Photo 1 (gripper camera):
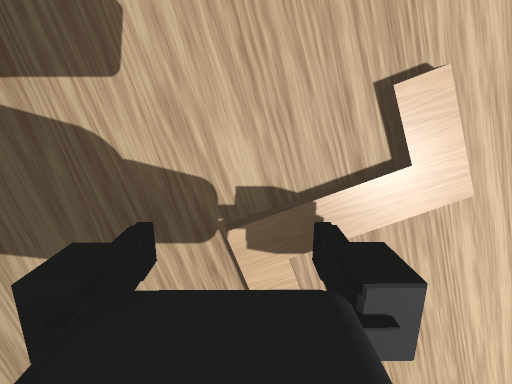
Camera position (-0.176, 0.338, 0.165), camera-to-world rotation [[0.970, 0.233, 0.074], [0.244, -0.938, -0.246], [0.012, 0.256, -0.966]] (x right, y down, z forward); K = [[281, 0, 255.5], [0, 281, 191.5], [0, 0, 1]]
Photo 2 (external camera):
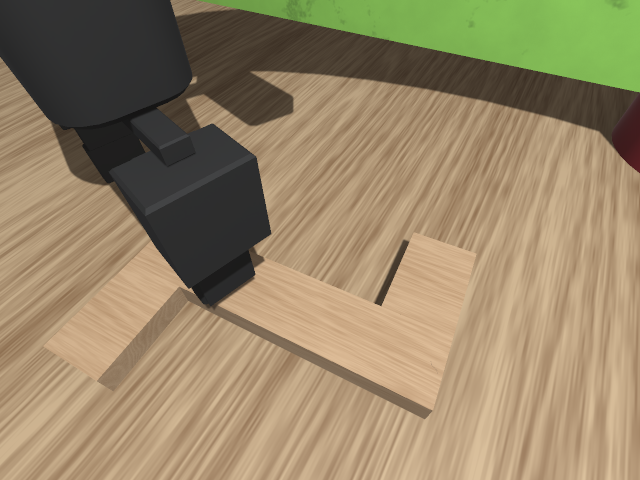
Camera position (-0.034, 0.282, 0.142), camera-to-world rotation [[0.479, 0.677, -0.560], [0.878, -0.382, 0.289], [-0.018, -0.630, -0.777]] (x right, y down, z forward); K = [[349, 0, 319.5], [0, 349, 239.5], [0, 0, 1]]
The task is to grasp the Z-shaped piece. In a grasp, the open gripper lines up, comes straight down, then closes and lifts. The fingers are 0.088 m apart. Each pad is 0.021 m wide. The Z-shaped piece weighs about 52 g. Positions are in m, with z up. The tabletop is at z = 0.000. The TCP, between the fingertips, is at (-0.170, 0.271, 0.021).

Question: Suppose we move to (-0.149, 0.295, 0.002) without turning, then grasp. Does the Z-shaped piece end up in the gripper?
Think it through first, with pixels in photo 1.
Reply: Open fingertips: (205, 201) and (350, 200)
Their height above the table: 0.002 m
Way in: a finger hits the Z-shaped piece at (373, 188).
Answer: No.
